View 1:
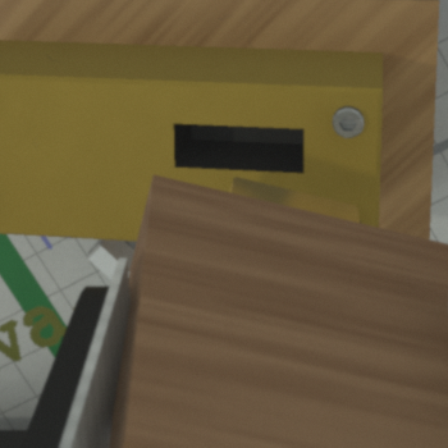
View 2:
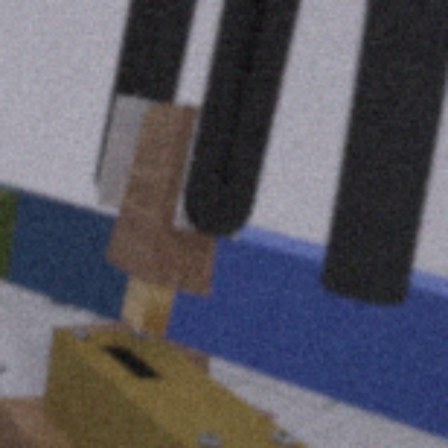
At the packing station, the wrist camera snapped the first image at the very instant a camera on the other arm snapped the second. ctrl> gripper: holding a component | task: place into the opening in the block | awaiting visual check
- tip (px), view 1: (290, 206)
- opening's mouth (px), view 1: (238, 148)
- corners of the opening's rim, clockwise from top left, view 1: (173, 123), (304, 128), (303, 173), (174, 167)
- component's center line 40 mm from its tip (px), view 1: (290, 393)
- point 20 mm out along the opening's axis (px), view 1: (216, 199)
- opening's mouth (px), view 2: (131, 361)
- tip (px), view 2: (142, 326)
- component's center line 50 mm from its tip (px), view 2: (182, 137)
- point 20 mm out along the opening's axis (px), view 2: (143, 284)
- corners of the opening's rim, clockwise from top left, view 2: (98, 346), (125, 346), (166, 378), (138, 379)
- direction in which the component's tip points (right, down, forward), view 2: [-0.21, 0.98, 0.00]
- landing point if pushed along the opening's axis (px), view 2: (138, 348)
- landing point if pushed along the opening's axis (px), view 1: (294, 191)
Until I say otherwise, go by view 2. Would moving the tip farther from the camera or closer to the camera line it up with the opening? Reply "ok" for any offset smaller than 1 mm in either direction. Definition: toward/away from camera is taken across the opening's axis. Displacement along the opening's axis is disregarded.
closer
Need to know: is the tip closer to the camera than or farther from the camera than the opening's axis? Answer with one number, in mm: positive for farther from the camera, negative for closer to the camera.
11.8
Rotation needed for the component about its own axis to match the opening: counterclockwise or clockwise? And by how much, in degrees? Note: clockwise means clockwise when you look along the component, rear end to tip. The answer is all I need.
counterclockwise, 15°
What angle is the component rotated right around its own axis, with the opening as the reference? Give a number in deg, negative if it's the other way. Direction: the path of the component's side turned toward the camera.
-15
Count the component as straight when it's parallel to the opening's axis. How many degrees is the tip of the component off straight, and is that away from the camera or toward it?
9°, toward the camera
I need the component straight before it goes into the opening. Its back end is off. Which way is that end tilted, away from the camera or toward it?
Away from the camera.
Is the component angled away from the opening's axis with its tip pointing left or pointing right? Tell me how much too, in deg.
left, 3°
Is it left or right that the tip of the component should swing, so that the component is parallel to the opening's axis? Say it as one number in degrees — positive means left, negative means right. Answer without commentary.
-3
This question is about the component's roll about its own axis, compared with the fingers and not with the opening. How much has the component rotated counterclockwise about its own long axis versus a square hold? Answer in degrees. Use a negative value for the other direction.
-15
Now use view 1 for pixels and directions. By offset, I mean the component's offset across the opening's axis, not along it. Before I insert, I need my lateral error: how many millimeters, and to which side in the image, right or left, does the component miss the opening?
11.2 mm, right
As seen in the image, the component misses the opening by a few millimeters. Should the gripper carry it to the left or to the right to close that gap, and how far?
To the left, 11.2 mm
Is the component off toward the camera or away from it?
away
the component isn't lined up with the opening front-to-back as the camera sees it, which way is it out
back, away from the camera
